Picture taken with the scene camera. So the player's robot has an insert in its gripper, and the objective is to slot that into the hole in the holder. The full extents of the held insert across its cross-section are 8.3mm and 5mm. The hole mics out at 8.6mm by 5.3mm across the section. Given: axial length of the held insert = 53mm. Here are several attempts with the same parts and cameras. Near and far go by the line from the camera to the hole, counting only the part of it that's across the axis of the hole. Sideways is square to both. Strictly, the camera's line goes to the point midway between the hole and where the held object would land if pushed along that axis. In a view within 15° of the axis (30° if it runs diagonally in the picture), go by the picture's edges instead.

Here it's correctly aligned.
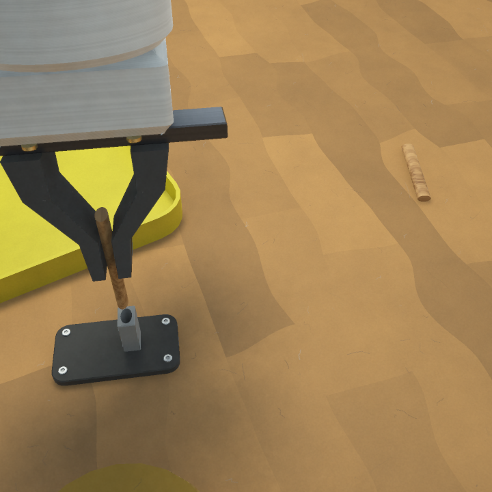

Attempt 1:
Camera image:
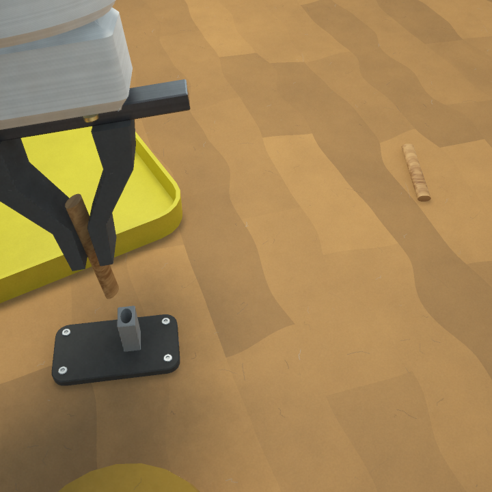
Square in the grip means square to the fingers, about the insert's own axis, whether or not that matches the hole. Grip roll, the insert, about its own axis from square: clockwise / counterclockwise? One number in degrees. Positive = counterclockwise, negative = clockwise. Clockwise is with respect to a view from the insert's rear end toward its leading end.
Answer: -28

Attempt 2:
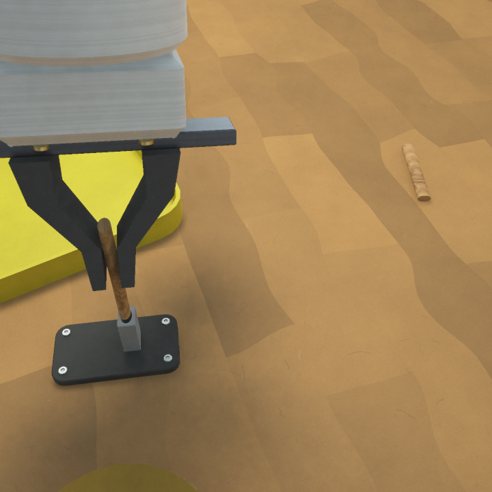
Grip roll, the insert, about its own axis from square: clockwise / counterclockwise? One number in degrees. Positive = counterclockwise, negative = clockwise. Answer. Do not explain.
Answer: 0

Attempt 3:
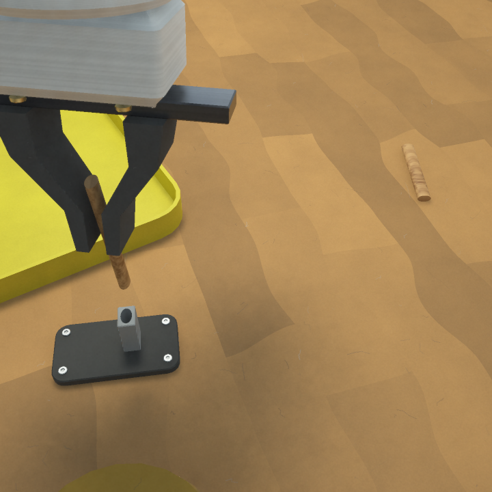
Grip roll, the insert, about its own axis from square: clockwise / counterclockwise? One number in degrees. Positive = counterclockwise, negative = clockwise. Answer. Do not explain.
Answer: 13
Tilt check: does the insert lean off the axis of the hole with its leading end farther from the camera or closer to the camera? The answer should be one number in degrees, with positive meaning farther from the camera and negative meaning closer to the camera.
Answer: -4

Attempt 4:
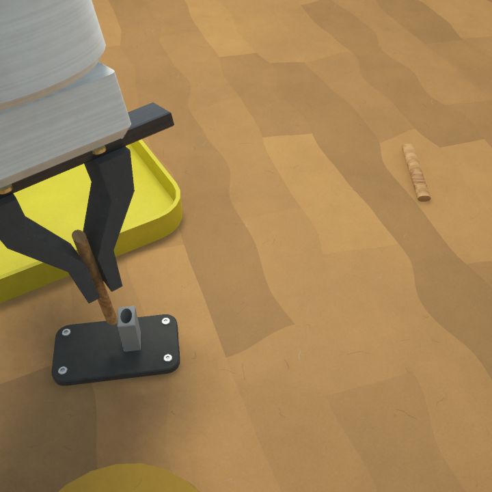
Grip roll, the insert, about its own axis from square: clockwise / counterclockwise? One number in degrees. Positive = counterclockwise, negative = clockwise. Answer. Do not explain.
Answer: 0
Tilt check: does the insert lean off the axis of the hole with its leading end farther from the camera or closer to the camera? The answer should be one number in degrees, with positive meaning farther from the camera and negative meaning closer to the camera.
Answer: -1
